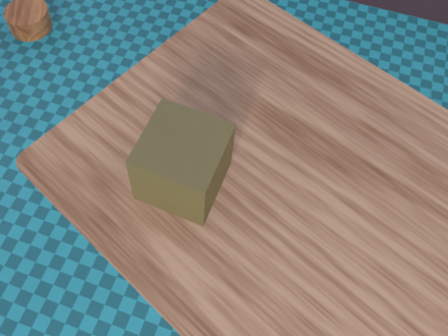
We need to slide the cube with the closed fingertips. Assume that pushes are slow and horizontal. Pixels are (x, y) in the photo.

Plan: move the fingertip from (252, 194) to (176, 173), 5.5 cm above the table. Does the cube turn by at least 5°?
Yes.
